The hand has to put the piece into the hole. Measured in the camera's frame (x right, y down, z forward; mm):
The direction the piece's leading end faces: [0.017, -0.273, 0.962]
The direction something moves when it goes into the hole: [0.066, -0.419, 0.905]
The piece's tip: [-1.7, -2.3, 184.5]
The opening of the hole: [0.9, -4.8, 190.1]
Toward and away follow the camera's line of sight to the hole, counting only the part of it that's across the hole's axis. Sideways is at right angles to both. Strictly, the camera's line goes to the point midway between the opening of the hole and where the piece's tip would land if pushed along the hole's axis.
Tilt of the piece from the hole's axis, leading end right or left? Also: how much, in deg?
left, 1°
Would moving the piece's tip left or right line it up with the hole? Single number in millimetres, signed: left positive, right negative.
-2.2
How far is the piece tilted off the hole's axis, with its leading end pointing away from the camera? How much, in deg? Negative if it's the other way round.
9
